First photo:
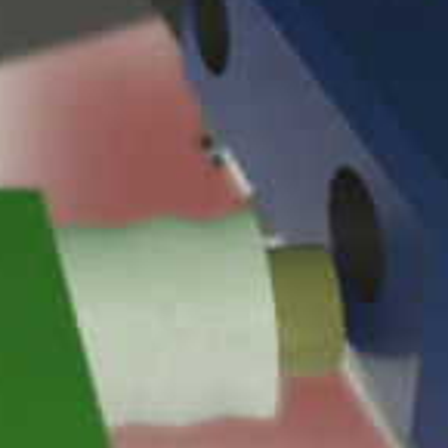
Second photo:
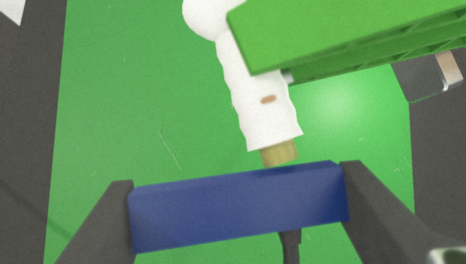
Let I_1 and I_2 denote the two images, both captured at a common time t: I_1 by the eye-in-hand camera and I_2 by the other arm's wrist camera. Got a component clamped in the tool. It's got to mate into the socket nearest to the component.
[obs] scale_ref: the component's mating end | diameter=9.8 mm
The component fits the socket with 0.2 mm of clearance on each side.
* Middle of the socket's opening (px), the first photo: (355, 234)
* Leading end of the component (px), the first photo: (329, 307)
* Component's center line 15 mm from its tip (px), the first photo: (135, 323)
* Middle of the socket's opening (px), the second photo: (279, 166)
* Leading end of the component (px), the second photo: (281, 162)
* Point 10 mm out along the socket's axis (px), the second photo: (274, 132)
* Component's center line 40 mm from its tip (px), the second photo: (236, 23)
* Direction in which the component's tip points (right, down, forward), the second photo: [0.30, 0.95, -0.05]
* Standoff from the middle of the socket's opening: 1.0 mm
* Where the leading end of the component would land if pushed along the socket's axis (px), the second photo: (282, 166)
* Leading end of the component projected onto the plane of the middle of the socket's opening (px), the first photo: (341, 305)
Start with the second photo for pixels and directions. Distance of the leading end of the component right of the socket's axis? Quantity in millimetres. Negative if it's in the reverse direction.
0.7
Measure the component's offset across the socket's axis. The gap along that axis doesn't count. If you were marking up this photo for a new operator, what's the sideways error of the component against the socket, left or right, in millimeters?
Right, 0.7 mm
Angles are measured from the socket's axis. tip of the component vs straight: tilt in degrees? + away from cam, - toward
+5°
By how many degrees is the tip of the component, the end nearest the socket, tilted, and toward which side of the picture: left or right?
9° to the right
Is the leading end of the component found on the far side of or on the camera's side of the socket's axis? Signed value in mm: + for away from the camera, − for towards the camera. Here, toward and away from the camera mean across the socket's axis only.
-7.5
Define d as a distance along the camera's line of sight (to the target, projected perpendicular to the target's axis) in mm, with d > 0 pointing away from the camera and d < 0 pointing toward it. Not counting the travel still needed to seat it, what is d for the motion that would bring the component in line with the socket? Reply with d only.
7.5
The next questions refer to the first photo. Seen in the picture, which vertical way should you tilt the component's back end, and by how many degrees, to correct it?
Down, 4°
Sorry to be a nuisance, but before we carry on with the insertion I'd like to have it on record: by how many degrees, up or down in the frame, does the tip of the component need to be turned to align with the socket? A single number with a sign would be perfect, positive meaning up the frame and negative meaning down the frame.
+4°
